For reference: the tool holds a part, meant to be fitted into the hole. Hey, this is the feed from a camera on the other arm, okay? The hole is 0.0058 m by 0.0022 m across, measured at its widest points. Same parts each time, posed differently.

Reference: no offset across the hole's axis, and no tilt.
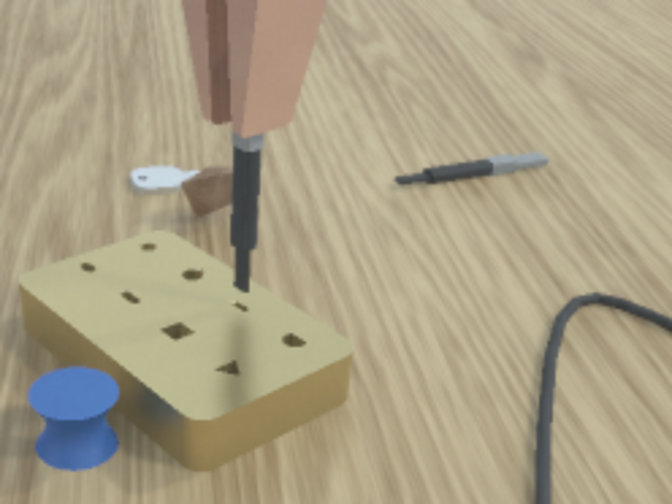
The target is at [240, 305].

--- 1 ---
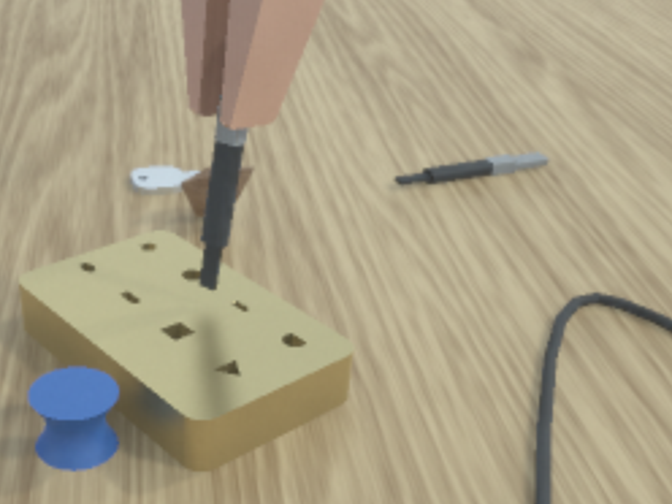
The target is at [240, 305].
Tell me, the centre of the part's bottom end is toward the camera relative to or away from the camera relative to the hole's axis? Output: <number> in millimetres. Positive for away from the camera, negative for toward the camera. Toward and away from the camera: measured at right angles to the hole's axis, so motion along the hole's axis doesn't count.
0.6
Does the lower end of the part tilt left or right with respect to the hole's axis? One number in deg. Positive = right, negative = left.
-6.6
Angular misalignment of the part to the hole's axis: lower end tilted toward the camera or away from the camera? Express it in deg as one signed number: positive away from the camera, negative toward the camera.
-4.9

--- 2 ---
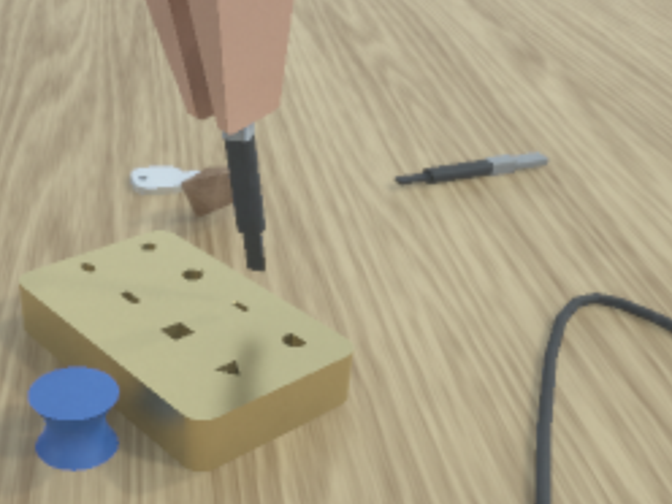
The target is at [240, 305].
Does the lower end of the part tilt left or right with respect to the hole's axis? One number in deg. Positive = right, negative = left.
8.5
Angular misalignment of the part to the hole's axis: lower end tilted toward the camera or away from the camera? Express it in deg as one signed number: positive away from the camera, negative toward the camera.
9.3
